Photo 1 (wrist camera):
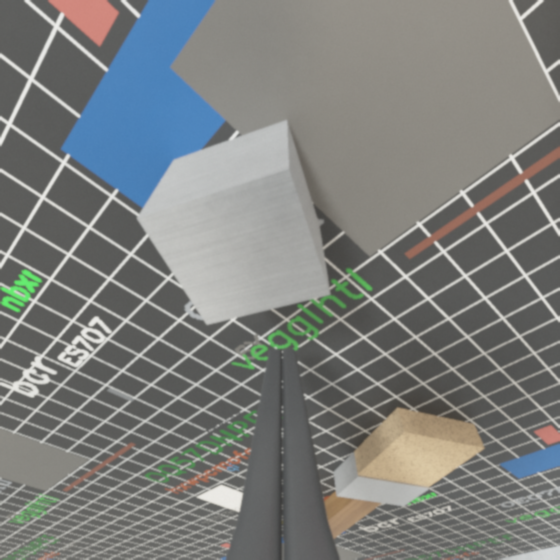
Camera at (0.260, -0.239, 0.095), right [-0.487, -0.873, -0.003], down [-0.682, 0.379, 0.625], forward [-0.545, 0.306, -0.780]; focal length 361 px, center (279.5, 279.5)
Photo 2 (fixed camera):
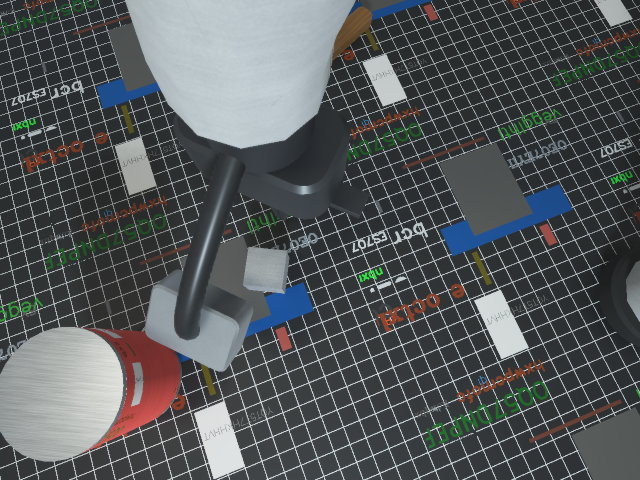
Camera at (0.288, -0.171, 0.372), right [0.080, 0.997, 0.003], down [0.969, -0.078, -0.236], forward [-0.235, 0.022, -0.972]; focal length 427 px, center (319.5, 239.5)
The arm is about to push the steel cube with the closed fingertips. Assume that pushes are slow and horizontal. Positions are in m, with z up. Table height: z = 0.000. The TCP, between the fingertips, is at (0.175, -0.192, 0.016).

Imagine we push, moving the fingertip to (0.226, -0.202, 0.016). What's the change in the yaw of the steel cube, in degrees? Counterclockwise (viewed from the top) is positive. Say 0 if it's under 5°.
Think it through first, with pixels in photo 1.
The push goes from (282, 358) to (220, 232).
In photo 1, it goes mostly up.
The center of mass is at (246, 222).
The push's line passes left of the center of mass.
Pushing up, left of the center of mass, turns it clockwise.
Answer: -32
